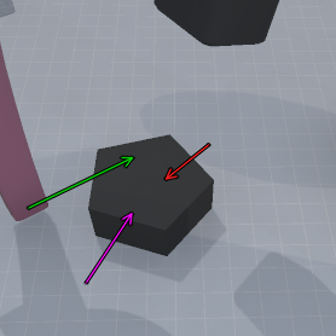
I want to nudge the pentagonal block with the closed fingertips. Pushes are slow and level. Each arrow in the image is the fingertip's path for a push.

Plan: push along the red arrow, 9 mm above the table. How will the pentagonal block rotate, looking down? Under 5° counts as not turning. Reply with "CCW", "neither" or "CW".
neither
